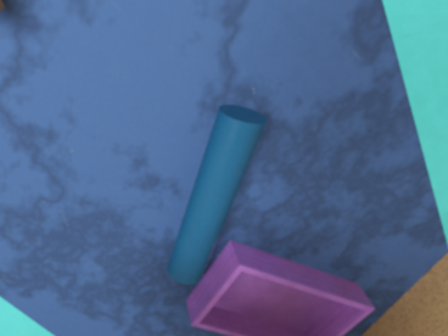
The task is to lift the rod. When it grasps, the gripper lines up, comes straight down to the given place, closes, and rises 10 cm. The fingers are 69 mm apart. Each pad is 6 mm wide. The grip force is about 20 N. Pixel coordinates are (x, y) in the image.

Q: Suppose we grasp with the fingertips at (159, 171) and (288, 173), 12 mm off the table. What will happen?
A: It's held firmly, and lifts cleanly.
